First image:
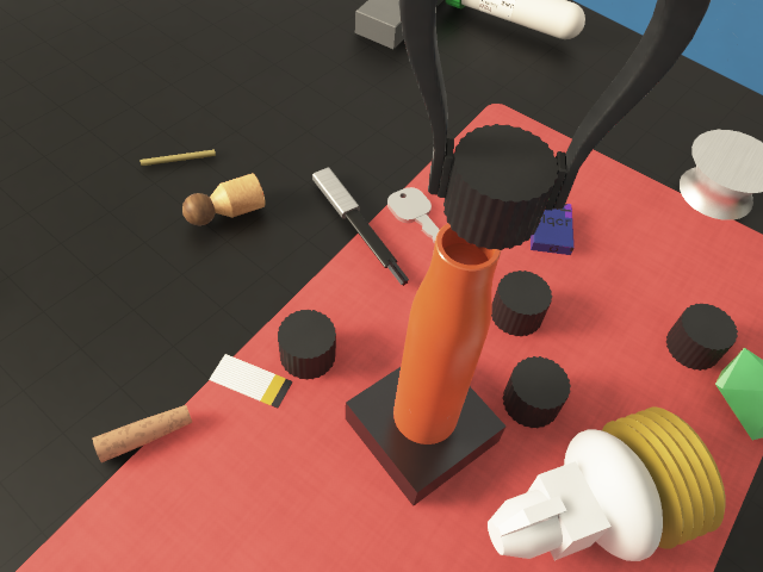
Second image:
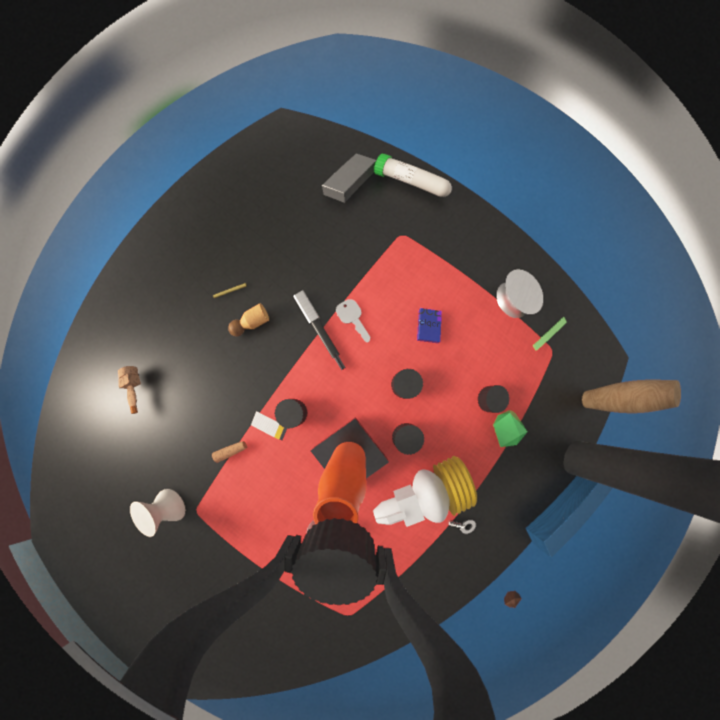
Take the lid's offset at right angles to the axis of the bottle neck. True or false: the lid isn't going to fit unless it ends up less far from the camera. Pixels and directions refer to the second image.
True
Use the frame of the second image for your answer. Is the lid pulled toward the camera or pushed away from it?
pushed
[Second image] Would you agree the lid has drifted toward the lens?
No
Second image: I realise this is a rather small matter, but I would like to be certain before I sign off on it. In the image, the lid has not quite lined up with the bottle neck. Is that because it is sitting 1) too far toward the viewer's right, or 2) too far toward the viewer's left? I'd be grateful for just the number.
1
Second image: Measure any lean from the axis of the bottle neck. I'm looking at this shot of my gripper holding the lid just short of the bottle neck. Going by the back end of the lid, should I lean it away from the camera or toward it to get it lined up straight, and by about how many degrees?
Toward the camera, 2°
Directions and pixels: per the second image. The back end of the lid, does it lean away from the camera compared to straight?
Yes
